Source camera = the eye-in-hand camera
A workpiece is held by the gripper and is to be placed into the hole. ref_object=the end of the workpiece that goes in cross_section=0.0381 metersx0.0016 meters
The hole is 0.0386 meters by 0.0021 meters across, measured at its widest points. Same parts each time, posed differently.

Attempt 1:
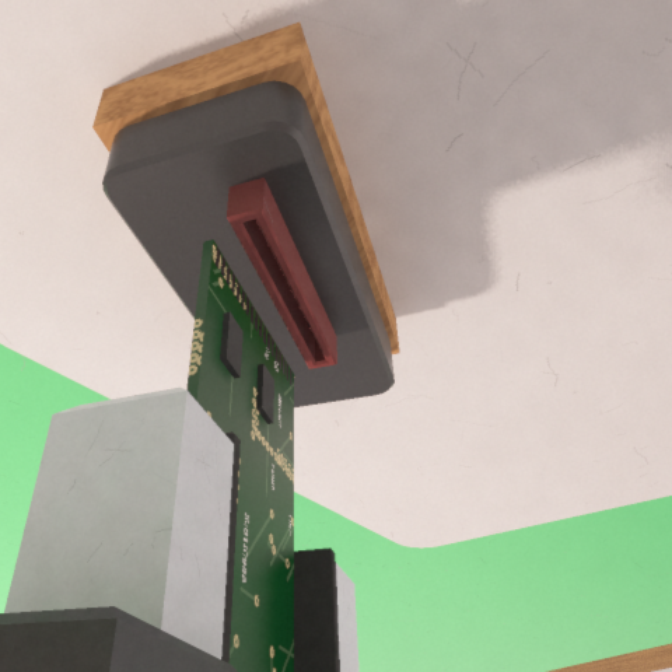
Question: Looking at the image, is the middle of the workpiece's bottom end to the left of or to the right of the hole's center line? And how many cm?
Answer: Left, 0.58 cm
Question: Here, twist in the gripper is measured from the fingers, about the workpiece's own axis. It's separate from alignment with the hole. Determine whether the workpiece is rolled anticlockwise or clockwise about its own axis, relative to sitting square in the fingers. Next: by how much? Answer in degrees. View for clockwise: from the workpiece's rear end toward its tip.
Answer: 0.0 deg
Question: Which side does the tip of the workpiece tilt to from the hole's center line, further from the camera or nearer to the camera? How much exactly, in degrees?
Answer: Further, 0.2 deg
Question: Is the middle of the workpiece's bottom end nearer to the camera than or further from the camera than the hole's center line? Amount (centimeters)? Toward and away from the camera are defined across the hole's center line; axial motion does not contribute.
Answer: Further, 0.14 cm
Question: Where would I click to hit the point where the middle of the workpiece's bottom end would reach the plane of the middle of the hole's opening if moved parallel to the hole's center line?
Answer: x=255, y=306
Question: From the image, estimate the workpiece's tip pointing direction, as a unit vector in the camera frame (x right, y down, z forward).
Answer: [0.05, -0.80, 0.59]

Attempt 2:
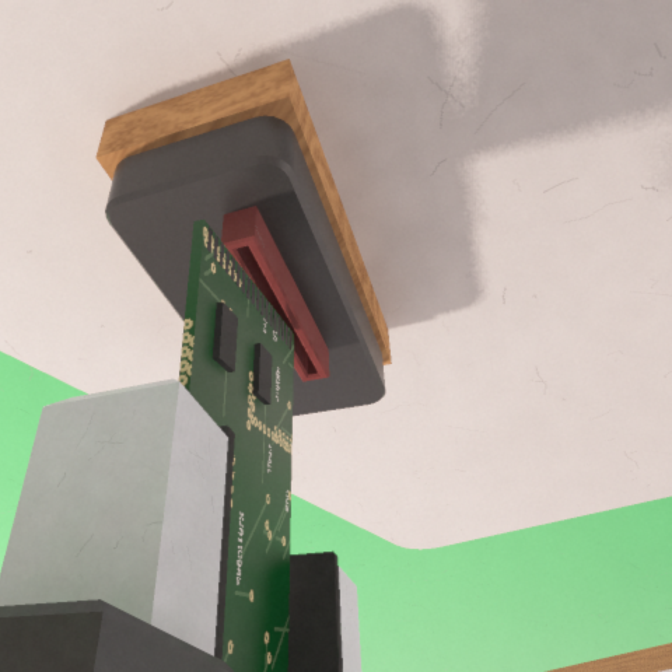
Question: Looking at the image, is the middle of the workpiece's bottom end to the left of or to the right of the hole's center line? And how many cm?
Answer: Left, 0.53 cm
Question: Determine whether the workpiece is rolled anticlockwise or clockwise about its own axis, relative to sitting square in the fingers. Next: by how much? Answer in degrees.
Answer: Clockwise, 0.4 deg
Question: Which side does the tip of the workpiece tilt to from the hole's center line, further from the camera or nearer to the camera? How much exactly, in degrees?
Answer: Nearer, 11.5 deg
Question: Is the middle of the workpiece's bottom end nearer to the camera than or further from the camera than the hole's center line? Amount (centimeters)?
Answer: Nearer, 1.42 cm
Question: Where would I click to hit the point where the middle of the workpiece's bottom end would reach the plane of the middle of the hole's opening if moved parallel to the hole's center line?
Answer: x=252, y=265
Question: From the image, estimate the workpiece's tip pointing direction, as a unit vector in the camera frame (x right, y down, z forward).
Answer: [0.05, -0.91, 0.42]

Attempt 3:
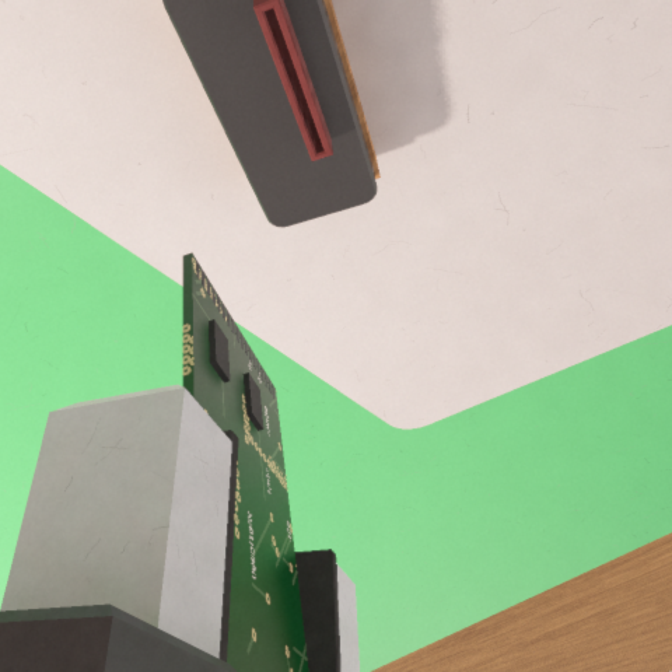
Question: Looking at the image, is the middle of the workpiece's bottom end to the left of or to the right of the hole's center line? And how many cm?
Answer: Left, 1.44 cm
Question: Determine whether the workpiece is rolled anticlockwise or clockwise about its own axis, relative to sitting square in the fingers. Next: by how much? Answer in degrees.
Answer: Clockwise, 0.2 deg
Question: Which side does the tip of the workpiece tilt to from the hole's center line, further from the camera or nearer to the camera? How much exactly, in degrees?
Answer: Further, 3.0 deg
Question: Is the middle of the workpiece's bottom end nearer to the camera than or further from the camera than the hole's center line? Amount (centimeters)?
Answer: Further, 0.39 cm
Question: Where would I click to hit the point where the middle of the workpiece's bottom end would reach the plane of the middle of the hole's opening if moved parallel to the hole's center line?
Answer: x=236, y=107
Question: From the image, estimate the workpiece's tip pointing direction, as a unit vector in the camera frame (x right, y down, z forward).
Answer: [-0.06, -0.74, 0.67]

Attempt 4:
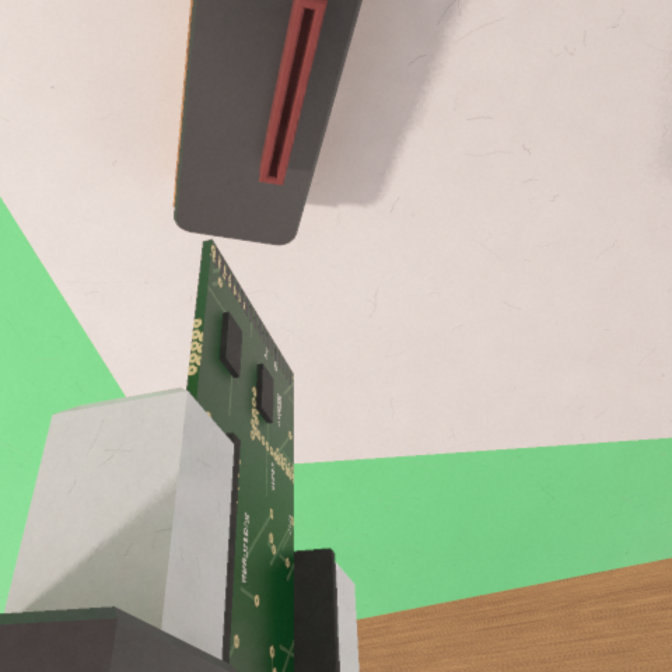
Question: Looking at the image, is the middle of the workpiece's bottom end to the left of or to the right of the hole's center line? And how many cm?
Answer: Left, 0.51 cm
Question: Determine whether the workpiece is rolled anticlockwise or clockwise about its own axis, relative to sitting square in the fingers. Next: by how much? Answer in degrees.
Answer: 0.0 deg
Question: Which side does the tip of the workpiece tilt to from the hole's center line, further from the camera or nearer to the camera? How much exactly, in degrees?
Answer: Nearer, 4.2 deg
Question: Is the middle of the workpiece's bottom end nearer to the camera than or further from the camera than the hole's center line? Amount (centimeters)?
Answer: Further, 0.91 cm
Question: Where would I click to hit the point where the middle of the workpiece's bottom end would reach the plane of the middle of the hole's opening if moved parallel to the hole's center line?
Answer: x=264, y=140
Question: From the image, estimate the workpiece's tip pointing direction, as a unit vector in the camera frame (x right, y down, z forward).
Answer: [0.04, -0.81, 0.59]

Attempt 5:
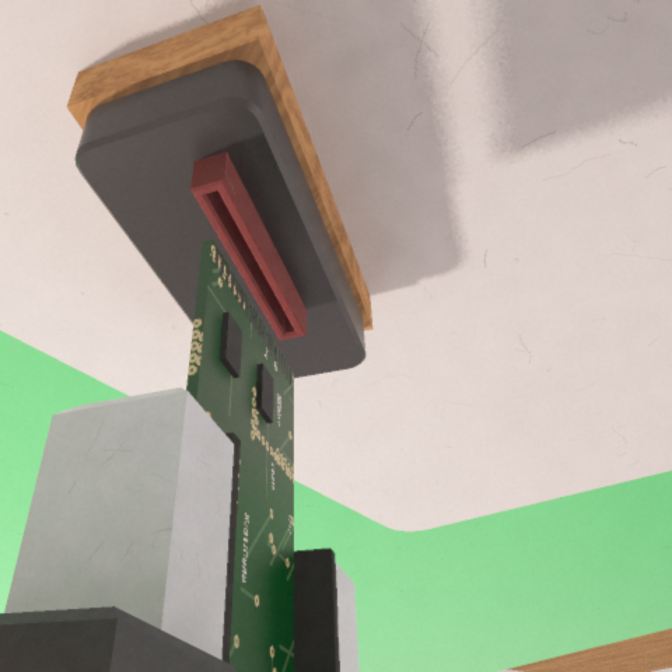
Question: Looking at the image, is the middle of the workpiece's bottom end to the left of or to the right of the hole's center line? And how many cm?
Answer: 0.00 cm
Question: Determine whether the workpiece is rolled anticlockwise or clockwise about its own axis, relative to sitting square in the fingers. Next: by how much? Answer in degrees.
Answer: 0.0 deg
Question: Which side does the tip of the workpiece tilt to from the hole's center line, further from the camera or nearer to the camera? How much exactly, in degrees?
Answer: 0.0 deg
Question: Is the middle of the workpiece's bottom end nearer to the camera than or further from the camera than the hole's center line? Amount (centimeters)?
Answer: 0.00 cm
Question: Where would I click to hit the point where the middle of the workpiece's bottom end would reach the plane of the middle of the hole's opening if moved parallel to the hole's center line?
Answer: x=255, y=272
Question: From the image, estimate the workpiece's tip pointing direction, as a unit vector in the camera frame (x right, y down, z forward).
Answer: [0.04, -0.81, 0.59]
